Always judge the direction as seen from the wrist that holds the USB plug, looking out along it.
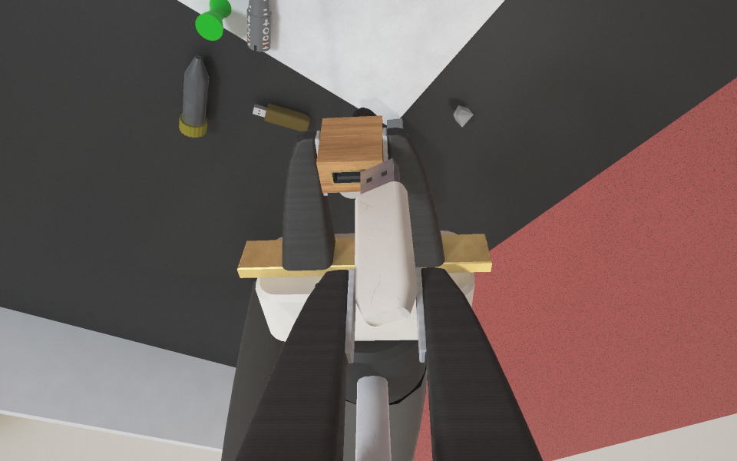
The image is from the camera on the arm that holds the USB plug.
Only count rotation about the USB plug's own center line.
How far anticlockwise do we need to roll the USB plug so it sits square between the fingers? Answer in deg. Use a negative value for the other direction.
-26
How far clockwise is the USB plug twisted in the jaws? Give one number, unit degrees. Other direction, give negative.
-26
